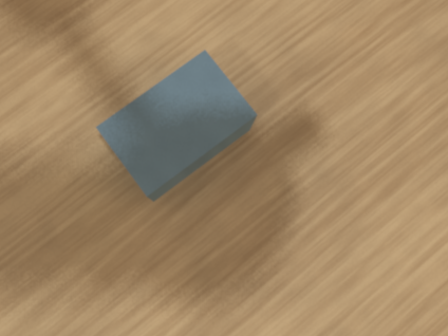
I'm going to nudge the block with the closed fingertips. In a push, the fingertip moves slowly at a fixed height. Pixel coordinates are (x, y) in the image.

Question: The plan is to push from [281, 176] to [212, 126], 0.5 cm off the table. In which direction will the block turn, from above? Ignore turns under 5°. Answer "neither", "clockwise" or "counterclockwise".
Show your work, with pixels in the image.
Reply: In the image, it goes mostly left.
The center of mass is at [178, 128]. Projected to the push's height, it's at [179, 133].
The push's line passes above the center of mass.
Pushing left, above the center of mass, turns it counterclockwise.
Answer: counterclockwise
